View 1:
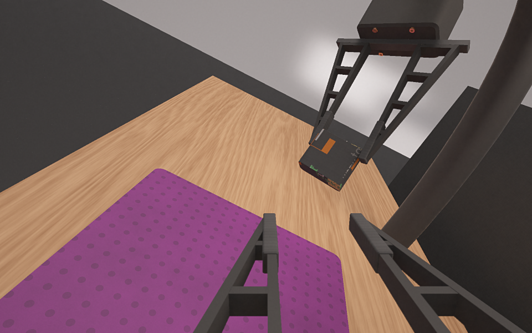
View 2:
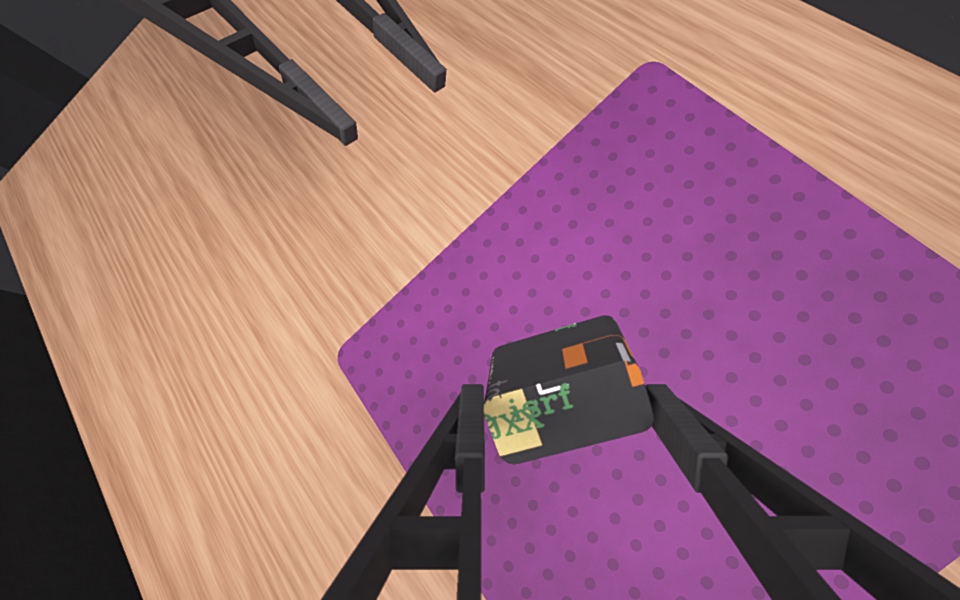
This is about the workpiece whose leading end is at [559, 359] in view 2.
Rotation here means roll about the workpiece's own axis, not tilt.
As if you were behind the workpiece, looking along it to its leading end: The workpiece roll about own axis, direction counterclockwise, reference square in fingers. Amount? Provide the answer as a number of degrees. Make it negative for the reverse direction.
+19
